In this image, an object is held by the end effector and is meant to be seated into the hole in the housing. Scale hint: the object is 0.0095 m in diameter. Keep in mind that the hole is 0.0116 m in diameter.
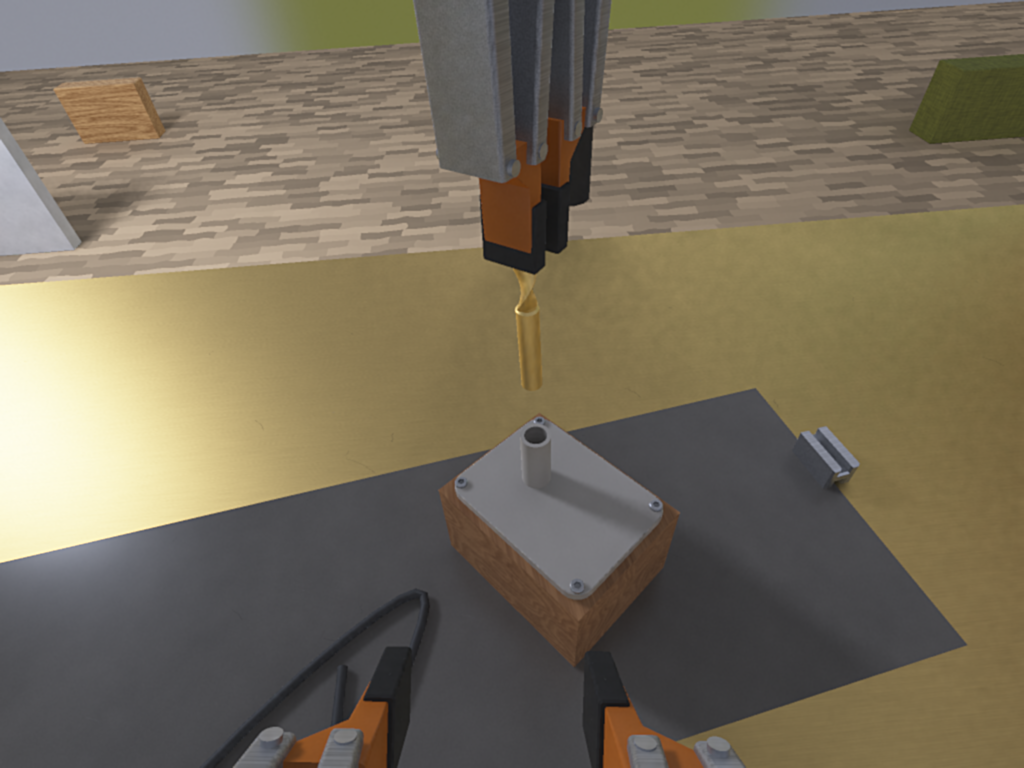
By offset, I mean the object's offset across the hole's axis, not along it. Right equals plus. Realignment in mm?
1.1 mm
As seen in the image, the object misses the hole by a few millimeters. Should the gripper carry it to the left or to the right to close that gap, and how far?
To the right, 1.1 mm
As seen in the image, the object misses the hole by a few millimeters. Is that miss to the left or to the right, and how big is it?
To the left, 1.1 mm
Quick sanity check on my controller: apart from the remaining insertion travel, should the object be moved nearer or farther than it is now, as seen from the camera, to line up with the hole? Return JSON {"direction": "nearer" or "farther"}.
{"direction": "farther"}
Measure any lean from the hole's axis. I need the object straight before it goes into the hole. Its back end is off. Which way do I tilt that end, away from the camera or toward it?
Away from the camera.
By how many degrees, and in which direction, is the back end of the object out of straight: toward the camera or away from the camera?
2°, toward the camera
